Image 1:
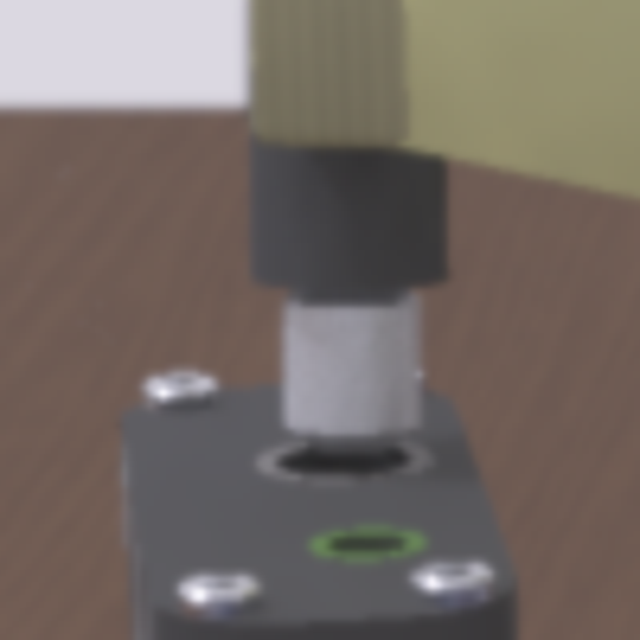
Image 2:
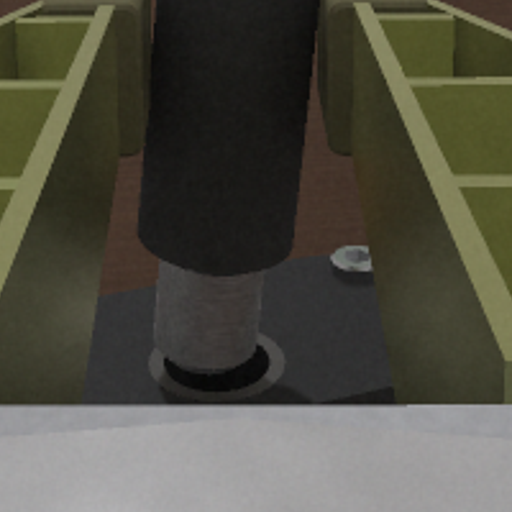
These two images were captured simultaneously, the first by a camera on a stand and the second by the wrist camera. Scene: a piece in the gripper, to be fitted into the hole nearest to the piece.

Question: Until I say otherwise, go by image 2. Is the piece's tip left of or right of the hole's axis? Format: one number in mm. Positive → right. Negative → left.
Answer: -1.4

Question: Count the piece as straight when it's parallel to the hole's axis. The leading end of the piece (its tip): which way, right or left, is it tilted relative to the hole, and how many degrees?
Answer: Left, 6°

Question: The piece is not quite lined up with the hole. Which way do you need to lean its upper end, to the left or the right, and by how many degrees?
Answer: To the left, 6°

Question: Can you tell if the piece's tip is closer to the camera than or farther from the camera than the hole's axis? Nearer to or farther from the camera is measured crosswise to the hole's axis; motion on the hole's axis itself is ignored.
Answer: closer

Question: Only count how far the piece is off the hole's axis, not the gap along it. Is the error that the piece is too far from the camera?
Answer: No

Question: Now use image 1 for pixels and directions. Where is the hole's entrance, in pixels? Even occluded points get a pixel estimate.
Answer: (344, 460)

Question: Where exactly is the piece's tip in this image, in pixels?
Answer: (353, 444)

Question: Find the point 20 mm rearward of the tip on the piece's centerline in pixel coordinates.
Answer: (349, 208)

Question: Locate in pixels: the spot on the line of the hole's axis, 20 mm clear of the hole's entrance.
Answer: (333, 229)

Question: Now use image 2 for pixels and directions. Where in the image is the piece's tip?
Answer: (203, 353)

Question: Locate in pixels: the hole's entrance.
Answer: (216, 361)

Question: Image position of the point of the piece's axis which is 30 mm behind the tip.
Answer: (228, 94)

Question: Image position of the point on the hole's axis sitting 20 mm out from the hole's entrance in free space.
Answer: (214, 193)

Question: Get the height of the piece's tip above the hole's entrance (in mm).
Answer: 1.8 mm

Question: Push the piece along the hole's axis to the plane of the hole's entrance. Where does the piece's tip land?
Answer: (203, 368)

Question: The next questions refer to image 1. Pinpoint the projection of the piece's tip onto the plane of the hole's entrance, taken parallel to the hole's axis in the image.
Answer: (354, 465)

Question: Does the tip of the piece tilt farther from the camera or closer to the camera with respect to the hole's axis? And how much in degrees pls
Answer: closer, 6°
